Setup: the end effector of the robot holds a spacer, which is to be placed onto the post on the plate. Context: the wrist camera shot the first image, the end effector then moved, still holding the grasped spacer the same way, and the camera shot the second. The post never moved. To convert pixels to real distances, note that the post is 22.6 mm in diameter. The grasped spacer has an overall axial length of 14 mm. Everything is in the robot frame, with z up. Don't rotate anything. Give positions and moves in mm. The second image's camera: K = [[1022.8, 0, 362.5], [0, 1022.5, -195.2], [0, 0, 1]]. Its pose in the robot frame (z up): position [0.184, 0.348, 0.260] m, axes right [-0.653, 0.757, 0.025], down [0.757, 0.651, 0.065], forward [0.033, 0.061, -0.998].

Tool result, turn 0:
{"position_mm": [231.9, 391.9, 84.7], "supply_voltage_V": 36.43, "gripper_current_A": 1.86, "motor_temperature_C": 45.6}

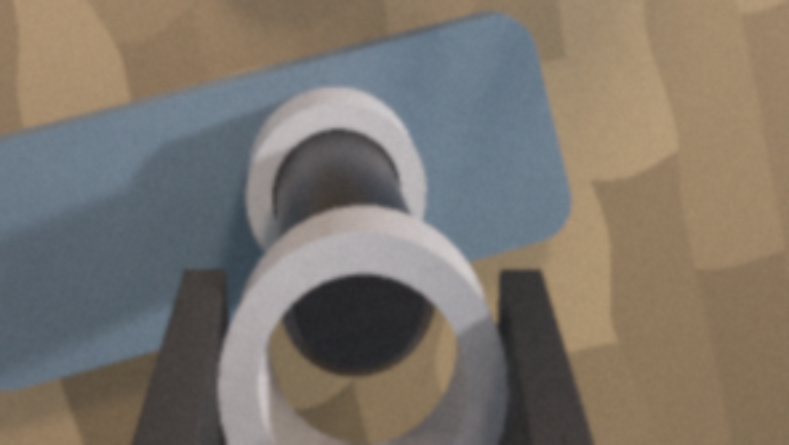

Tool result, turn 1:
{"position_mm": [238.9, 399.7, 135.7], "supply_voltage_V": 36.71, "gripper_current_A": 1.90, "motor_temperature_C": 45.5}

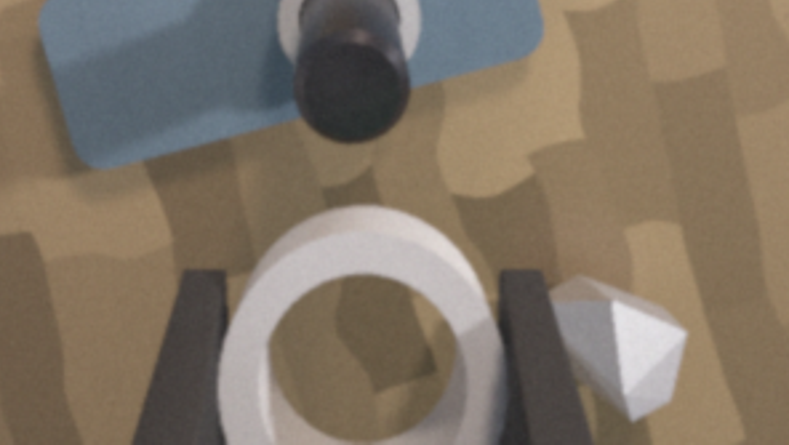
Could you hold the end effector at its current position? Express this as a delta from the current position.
[0.0, 0.0, 0.0]
